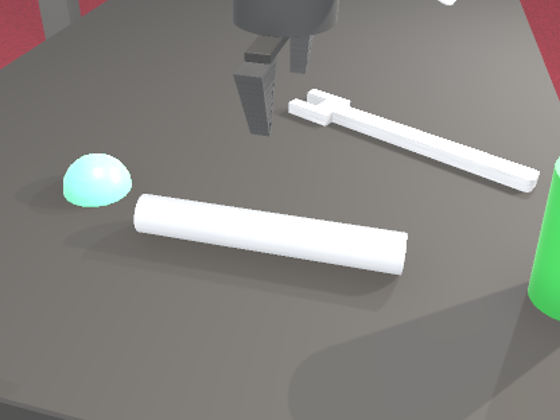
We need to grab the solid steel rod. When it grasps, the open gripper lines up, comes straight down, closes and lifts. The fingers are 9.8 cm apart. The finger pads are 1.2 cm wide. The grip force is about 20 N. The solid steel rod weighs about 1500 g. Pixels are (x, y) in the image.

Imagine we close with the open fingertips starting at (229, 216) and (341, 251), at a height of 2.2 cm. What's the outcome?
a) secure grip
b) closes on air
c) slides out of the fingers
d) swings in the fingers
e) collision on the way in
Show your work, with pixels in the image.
Way in: a finger hits the solid steel rod at (225, 210).
Answer: e
